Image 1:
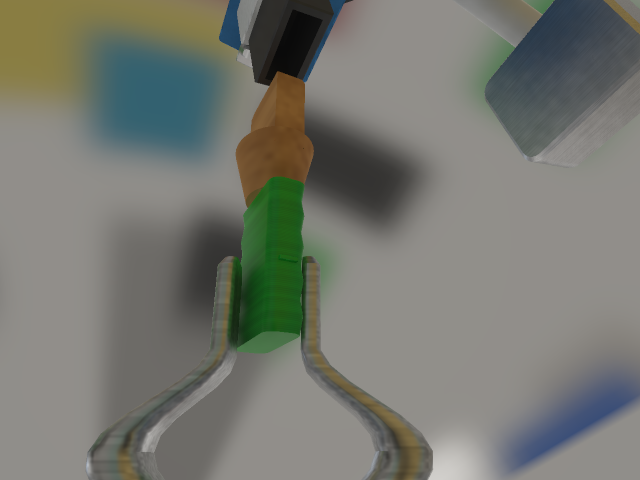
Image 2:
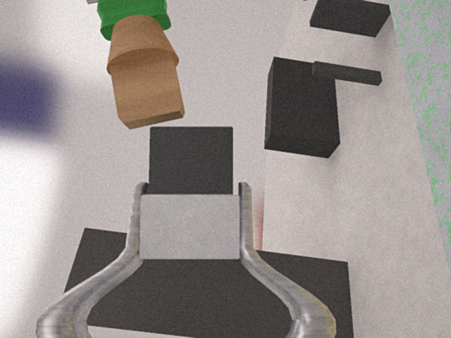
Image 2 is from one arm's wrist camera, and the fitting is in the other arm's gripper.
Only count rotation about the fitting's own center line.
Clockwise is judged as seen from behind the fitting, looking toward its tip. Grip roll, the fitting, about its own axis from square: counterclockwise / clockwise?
Clockwise

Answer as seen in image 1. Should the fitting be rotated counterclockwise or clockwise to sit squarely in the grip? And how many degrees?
26° counterclockwise

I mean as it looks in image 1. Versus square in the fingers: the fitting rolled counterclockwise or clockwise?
Clockwise

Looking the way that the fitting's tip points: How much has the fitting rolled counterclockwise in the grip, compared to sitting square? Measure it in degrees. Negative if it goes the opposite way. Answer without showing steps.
-26

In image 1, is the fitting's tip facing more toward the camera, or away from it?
Away
